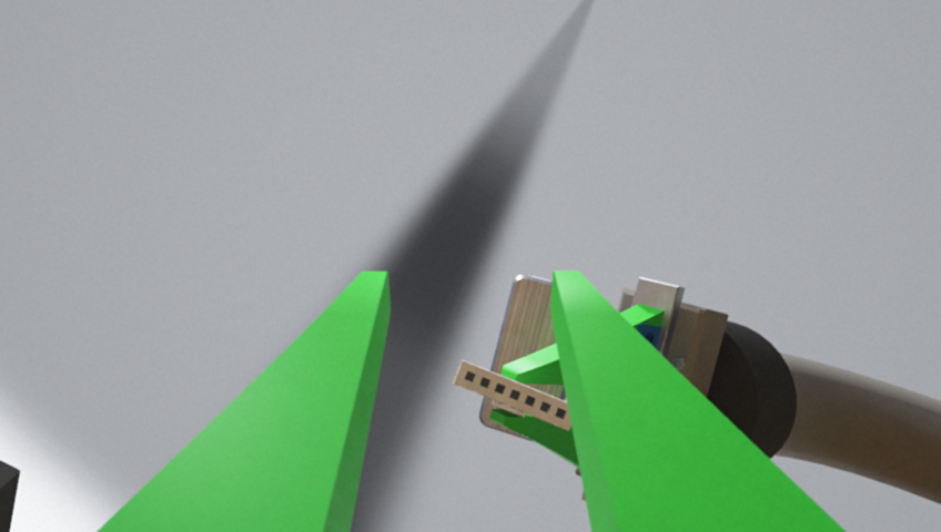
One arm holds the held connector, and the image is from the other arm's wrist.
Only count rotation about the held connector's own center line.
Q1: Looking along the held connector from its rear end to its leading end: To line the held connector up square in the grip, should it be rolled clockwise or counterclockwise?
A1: Clockwise
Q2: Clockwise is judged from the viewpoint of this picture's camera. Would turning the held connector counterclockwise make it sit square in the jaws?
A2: Yes
